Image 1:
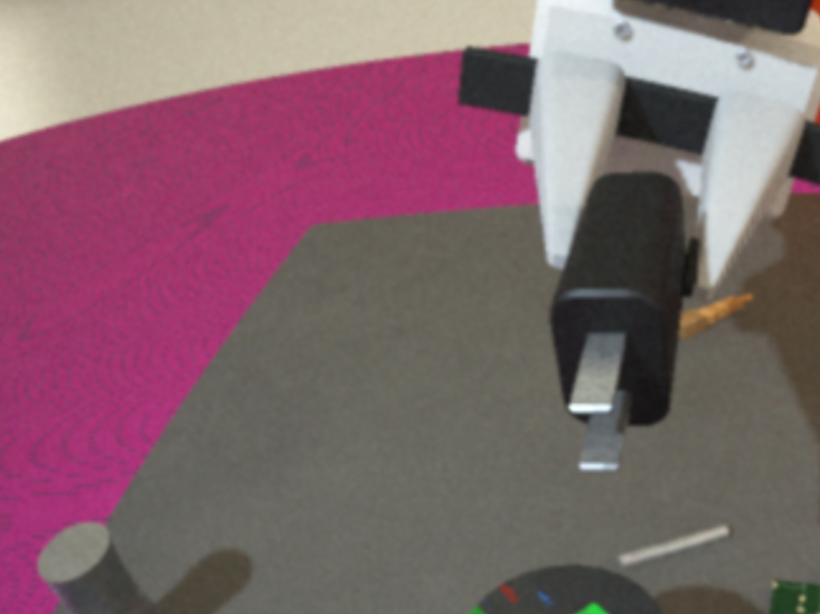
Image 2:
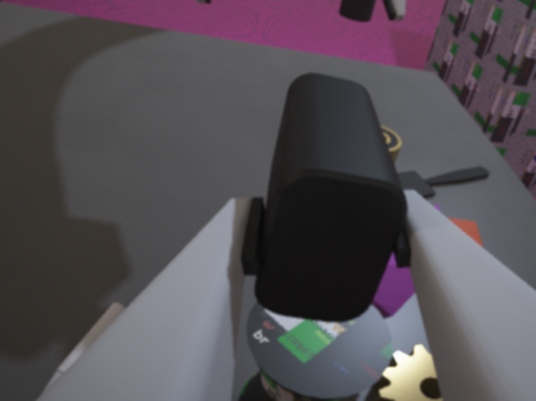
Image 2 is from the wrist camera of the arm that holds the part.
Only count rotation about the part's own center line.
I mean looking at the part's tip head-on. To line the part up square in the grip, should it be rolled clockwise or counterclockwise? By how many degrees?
Clockwise, 15°

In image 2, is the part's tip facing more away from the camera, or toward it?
Away

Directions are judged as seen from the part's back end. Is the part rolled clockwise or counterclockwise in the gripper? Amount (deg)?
Clockwise, 15°
